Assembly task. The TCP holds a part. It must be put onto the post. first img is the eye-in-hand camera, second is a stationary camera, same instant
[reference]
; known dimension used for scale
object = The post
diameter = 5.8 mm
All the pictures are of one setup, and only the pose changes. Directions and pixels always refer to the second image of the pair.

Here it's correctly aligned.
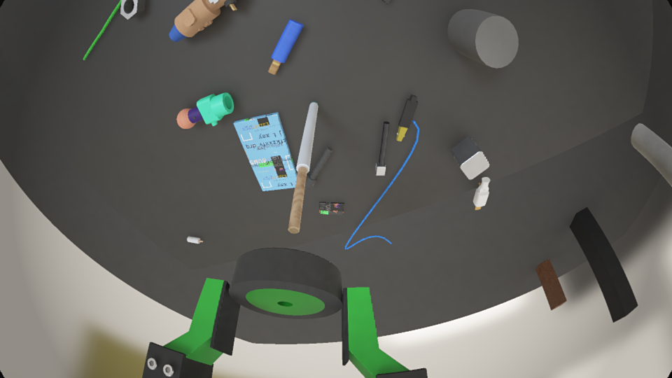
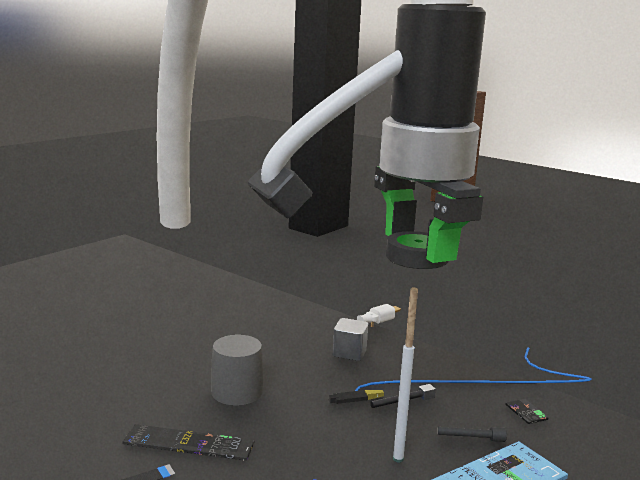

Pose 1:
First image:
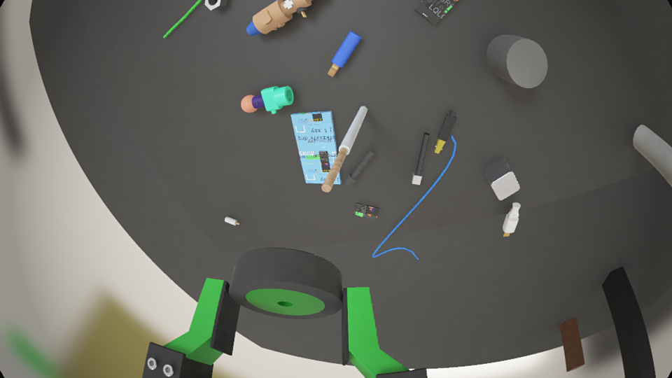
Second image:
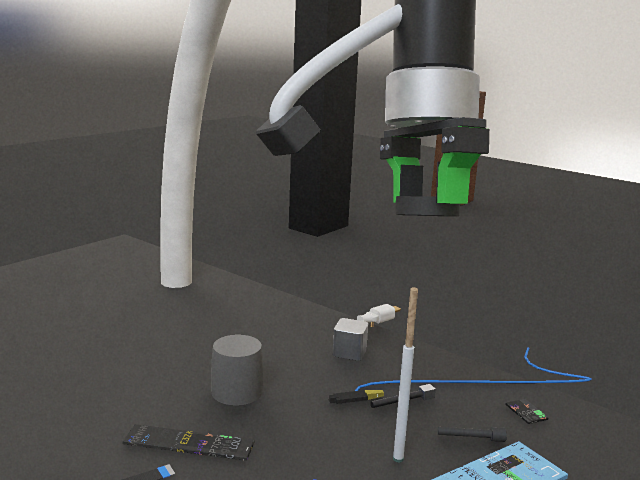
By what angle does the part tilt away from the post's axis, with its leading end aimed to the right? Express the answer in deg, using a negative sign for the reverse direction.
4
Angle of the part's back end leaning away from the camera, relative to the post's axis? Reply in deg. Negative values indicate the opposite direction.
15
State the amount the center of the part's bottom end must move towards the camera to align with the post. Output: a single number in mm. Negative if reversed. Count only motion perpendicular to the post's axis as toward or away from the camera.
2
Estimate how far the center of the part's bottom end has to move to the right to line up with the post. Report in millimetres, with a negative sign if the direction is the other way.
-5
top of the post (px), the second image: (414, 288)

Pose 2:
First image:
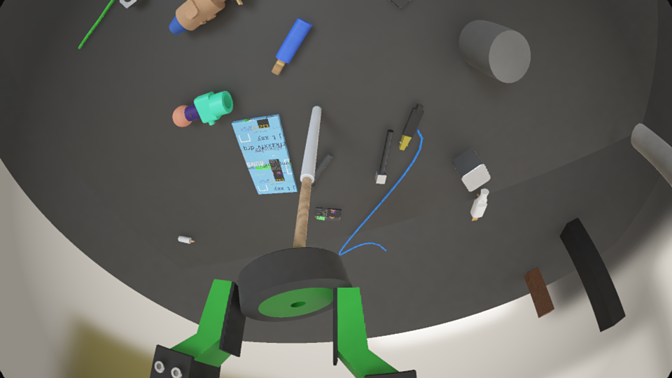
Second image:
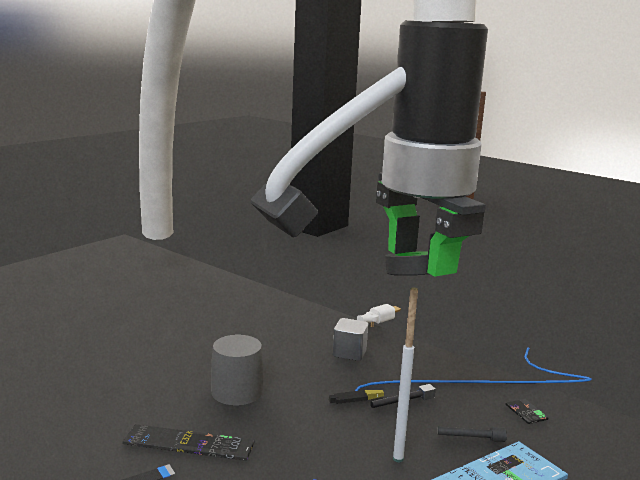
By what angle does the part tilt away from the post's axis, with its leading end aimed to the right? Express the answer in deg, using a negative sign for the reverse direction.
9
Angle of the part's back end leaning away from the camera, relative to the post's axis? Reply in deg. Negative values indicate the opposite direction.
14
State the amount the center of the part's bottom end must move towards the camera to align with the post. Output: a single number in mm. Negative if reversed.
-2
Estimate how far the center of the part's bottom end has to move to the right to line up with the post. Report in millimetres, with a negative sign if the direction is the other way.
-1
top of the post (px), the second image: (414, 288)
